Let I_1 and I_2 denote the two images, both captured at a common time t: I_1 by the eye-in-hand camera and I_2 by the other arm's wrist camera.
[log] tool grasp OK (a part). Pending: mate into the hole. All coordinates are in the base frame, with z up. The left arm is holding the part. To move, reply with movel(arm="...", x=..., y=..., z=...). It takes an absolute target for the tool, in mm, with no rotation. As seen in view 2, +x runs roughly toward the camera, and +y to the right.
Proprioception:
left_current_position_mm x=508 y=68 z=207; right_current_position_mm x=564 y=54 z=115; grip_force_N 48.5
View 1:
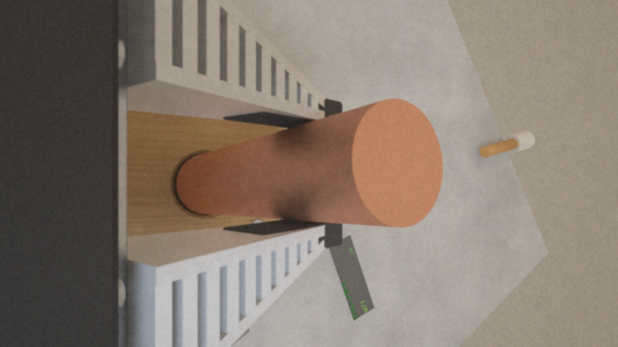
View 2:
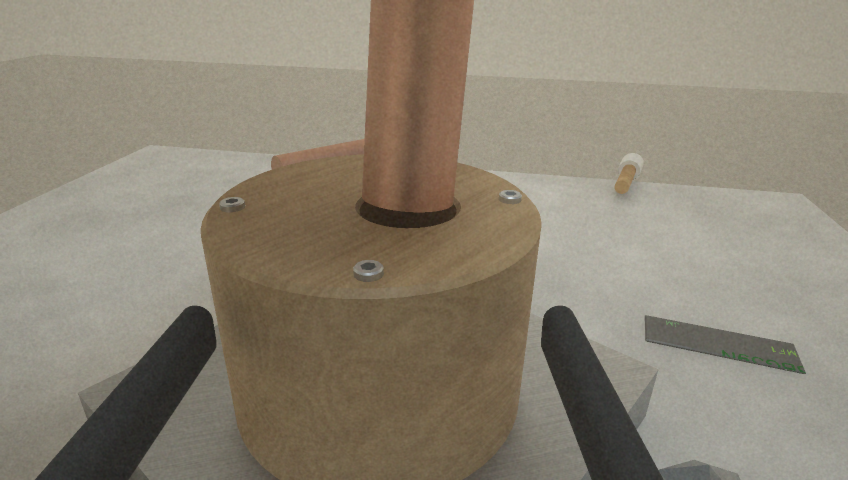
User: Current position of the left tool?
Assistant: x=508 y=68 z=207

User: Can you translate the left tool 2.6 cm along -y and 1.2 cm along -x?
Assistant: movel(arm="left", x=496, y=42, z=207)

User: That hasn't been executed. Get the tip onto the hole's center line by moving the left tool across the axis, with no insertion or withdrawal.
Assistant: movel(arm="left", x=508, y=68, z=207)
